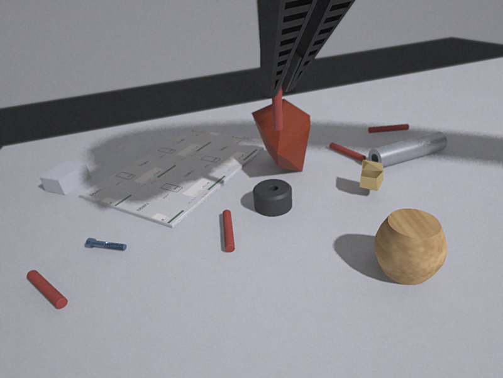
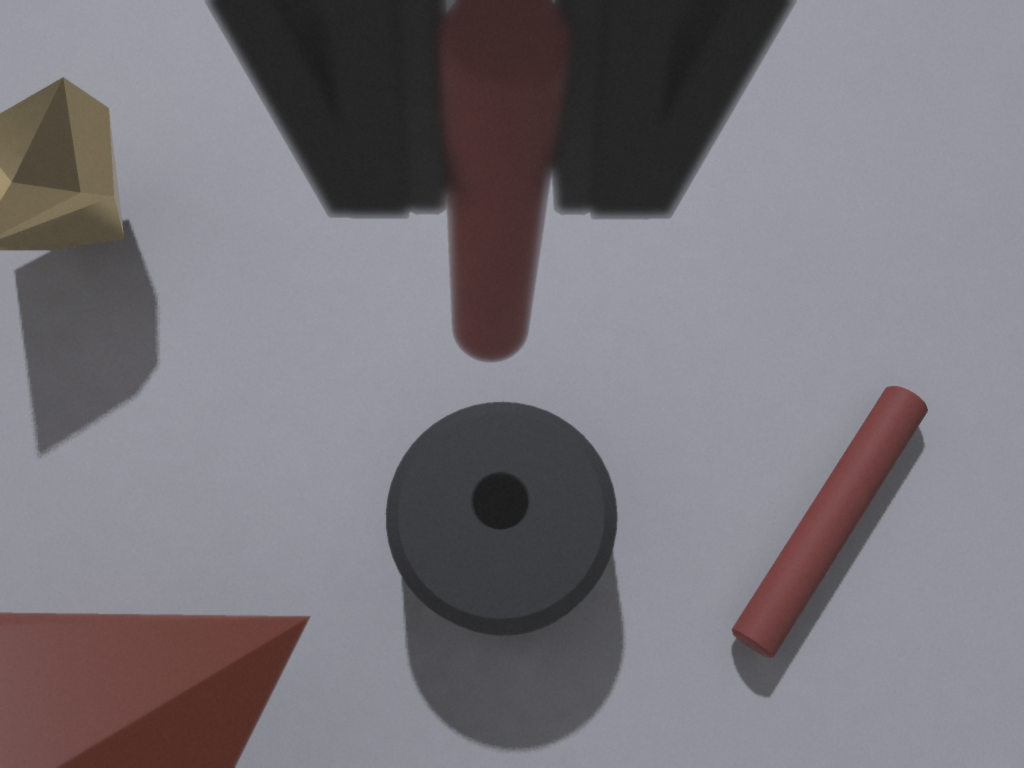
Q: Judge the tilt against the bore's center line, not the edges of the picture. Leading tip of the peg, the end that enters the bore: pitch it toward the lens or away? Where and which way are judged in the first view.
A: Toward the lens
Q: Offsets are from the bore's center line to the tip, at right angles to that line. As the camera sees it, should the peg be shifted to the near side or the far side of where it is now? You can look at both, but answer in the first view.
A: the far side
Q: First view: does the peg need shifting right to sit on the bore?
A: no
